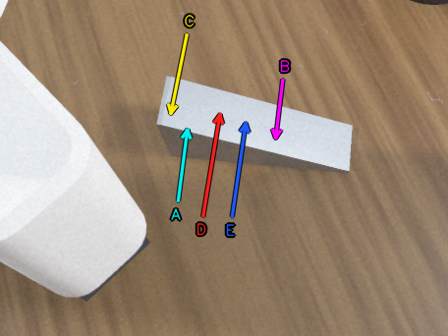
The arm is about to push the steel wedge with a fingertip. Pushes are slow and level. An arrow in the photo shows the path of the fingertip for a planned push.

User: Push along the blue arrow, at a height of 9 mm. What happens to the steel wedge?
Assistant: It slides, and turns counterclockwise by about 45° (seen from above).
